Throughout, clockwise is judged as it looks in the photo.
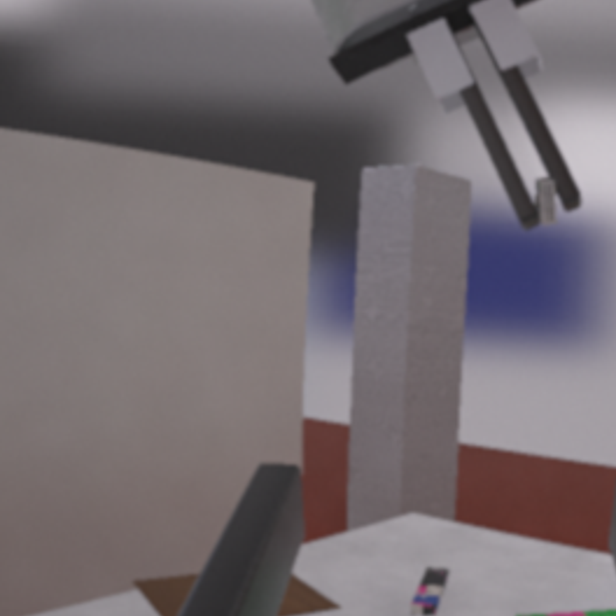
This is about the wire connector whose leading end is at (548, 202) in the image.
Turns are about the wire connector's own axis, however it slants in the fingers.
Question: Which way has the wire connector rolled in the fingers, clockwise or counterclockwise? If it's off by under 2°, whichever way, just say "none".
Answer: Clockwise
